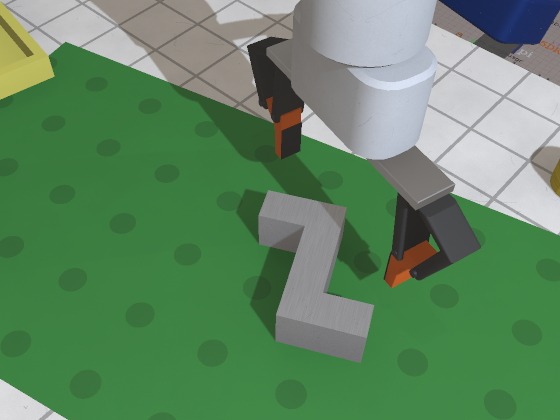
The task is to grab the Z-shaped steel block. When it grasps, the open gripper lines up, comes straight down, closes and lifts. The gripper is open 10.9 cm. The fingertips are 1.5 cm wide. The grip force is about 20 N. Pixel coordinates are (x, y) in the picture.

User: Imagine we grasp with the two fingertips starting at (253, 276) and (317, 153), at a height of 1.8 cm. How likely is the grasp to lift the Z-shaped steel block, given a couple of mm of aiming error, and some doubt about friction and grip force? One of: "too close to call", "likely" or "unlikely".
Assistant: too close to call
